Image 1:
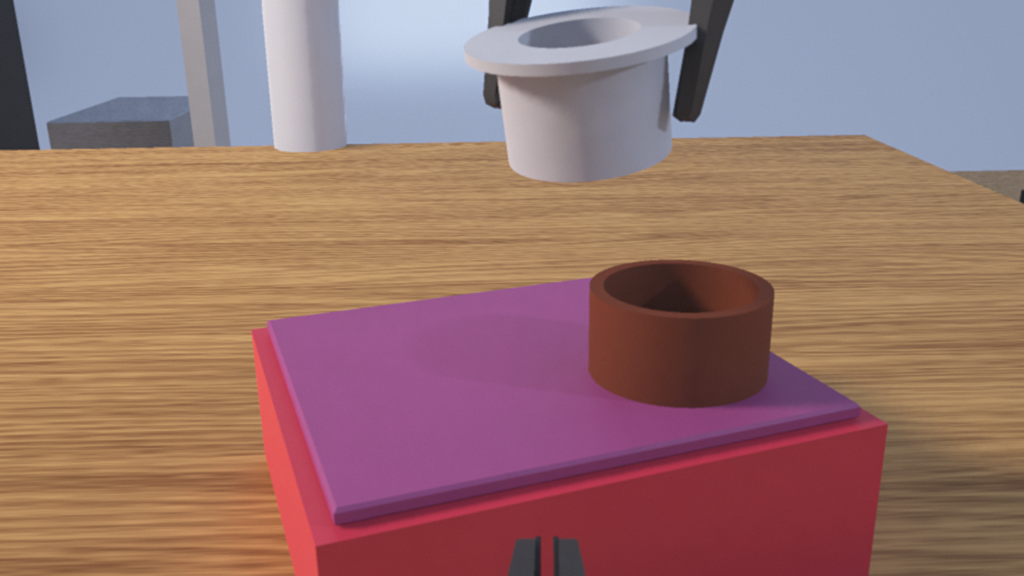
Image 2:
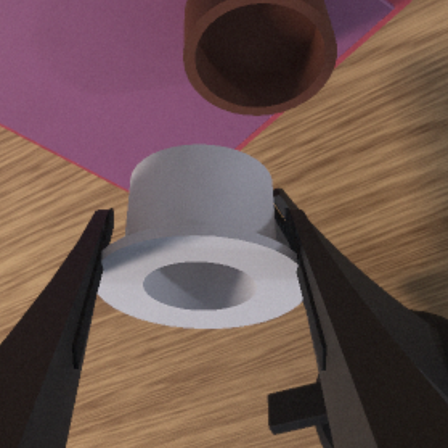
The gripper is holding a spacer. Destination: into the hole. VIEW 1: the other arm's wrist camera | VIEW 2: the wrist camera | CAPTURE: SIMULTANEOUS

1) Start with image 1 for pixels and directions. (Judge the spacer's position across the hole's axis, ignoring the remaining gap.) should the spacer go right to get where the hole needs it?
yes
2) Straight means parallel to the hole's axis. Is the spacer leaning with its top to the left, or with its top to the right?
Top to the left
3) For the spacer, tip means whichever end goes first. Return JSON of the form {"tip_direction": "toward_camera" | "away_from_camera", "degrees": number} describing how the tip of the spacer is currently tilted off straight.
{"tip_direction": "away_from_camera", "degrees": 9.2}
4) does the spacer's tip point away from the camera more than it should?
yes
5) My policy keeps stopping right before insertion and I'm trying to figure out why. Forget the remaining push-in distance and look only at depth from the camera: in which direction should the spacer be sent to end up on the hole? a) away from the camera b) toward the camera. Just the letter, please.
a
